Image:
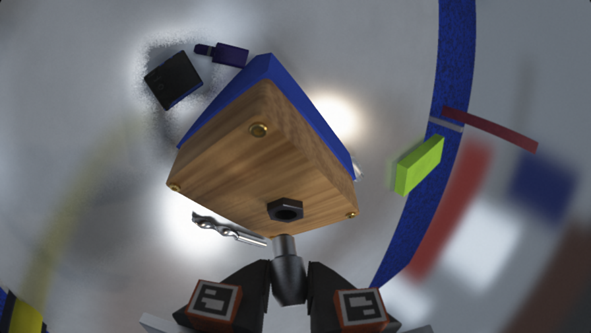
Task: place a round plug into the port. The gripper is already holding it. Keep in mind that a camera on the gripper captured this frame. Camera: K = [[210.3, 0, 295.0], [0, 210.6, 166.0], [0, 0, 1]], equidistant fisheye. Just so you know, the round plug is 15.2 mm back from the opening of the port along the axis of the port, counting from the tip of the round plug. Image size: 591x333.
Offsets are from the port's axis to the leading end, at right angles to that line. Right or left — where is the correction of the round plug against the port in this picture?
Right
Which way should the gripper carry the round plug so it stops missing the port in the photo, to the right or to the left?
It should carry it to the right.
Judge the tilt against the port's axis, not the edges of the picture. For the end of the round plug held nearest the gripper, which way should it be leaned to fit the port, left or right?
left
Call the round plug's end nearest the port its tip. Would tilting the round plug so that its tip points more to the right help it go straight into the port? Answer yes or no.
yes
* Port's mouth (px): [285, 214]
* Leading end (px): [282, 236]
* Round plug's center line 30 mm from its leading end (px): [290, 291]
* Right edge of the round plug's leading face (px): [290, 236]
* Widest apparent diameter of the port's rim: 22 px
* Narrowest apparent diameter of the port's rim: 10 px
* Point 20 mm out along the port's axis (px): [286, 247]
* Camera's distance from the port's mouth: 12.4 cm
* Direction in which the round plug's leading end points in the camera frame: [-0.15, -0.73, 0.66]
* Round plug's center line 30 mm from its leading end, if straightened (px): [282, 292]
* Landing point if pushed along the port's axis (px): [282, 212]
